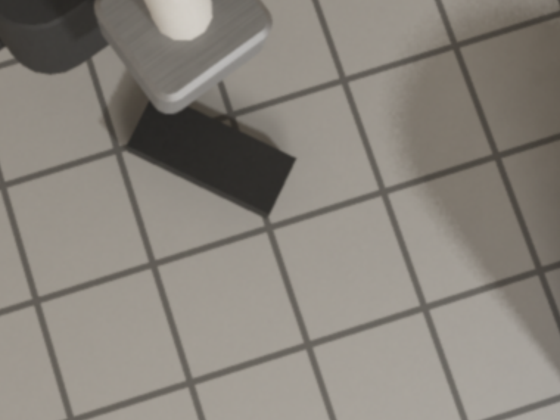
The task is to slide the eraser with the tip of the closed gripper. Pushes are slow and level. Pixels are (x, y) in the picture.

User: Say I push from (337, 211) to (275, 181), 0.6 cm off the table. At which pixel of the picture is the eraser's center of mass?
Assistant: (210, 155)

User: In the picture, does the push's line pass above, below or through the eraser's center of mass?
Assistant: Through it

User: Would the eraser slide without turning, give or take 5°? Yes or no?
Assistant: Yes
